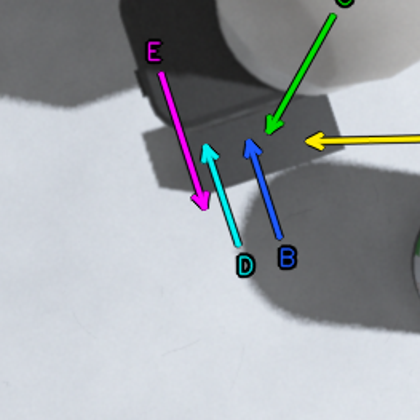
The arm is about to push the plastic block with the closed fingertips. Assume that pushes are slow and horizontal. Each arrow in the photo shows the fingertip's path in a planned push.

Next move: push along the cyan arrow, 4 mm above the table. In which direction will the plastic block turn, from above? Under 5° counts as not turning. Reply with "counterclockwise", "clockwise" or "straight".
clockwise
